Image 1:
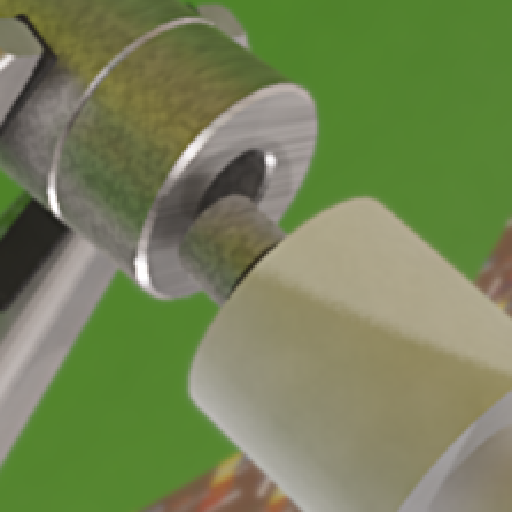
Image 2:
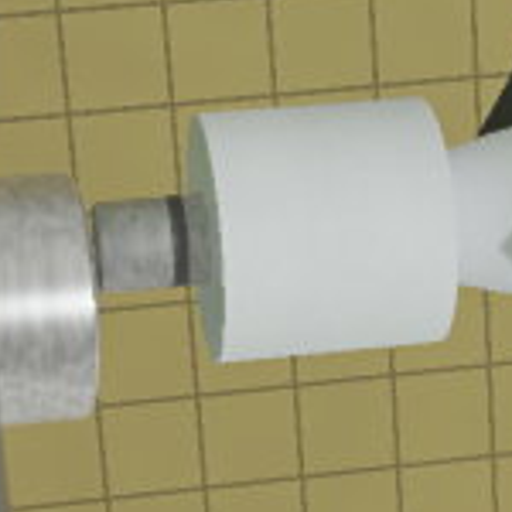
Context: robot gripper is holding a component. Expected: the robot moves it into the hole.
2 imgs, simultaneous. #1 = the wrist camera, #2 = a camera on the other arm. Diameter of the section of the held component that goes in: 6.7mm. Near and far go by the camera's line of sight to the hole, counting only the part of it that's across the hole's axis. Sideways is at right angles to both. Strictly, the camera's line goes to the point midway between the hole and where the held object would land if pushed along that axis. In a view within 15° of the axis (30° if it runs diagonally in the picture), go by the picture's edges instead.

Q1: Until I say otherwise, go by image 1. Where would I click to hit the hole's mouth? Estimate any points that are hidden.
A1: (233, 196)

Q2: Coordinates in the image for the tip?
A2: (211, 230)

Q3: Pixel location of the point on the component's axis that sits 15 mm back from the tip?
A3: (364, 374)

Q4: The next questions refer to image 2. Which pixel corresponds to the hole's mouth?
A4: (78, 294)

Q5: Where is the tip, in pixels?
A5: (96, 247)

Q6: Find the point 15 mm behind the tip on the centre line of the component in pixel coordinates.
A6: (299, 230)

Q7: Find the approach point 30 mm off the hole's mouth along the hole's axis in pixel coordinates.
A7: (466, 262)

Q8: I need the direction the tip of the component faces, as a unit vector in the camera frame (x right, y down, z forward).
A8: [-0.98, 0.09, -0.18]

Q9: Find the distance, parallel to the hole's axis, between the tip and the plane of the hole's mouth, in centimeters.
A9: 0.14 cm

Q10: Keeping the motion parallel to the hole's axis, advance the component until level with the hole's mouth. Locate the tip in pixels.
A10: (77, 249)

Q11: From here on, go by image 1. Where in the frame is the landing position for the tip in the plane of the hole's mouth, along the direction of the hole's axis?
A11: (198, 219)

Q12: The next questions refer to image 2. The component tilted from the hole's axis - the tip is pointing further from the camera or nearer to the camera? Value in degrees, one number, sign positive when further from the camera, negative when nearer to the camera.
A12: 5

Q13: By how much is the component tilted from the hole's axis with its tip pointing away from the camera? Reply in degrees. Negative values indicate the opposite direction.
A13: 5

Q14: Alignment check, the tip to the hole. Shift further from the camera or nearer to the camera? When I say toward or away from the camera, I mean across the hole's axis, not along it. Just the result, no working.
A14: further

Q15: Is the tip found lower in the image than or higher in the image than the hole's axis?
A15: higher

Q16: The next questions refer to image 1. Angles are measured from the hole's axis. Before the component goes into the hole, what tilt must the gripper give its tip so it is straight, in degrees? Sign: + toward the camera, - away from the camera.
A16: -2°
